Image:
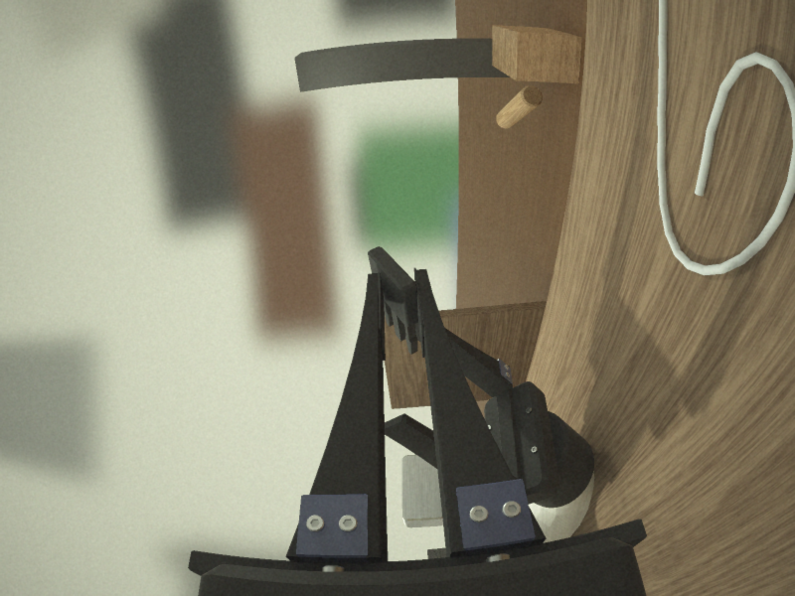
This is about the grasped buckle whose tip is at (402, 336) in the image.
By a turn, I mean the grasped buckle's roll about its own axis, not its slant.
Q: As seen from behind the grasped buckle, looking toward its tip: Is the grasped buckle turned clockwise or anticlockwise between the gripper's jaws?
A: Anticlockwise
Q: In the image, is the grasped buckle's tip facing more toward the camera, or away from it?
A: Away
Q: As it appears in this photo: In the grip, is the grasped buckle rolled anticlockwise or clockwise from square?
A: Anticlockwise
